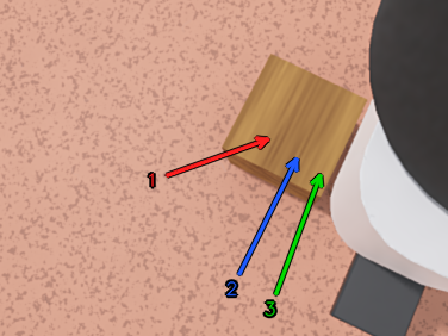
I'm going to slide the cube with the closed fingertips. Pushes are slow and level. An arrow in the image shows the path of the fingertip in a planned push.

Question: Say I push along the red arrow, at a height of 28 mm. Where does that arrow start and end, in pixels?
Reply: From [167, 175] to [267, 139]

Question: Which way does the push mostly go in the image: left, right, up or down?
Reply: right

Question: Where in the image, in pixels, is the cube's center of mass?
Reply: [293, 133]

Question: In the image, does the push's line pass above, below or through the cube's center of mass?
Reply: Through it

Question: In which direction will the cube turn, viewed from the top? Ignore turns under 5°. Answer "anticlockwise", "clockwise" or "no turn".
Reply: no turn
